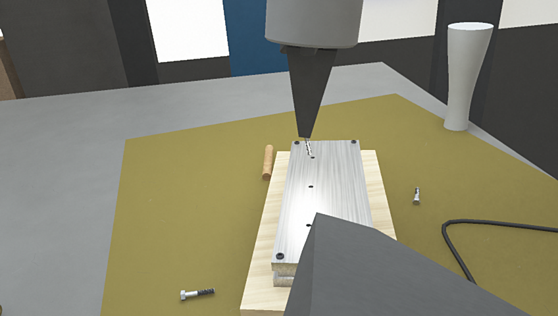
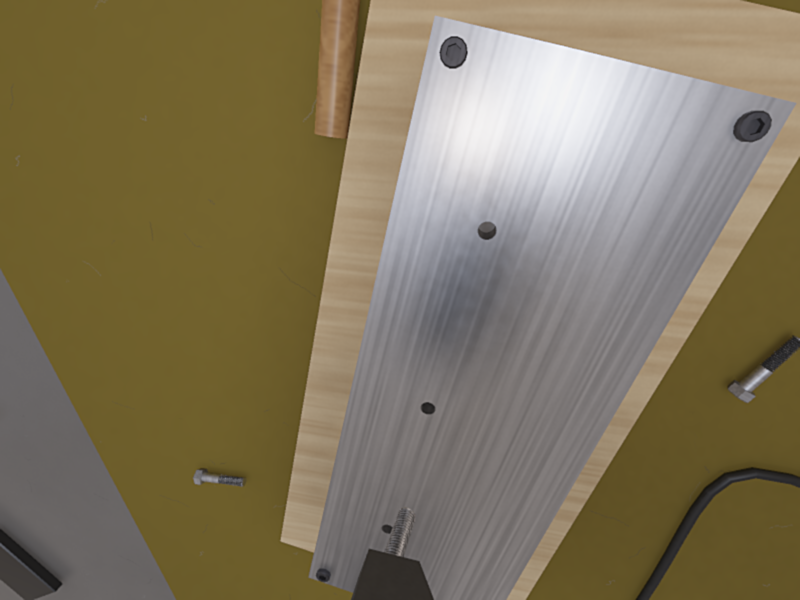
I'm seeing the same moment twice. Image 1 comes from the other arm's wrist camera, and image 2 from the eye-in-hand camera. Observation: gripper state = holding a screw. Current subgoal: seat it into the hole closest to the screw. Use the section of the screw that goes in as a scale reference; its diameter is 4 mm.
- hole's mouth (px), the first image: (310, 186)
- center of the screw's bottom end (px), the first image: (309, 154)
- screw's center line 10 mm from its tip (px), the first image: (307, 143)
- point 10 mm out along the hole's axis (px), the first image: (310, 176)
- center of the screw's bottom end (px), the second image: (407, 514)
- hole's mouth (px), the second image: (427, 408)
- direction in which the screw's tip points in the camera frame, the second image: [0.27, -0.29, 0.92]
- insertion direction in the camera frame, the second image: [0.17, -0.38, 0.91]
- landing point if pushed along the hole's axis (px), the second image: (425, 416)
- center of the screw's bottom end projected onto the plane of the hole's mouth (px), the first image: (310, 188)

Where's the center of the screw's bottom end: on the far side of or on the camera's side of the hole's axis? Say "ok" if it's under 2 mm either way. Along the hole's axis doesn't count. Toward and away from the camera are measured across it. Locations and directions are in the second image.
far side

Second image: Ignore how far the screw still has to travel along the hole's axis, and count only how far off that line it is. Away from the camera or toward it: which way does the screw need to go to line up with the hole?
toward

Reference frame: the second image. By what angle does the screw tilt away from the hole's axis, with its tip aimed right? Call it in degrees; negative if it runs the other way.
6

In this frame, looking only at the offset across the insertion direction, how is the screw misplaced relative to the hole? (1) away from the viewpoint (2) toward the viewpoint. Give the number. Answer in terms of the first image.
2
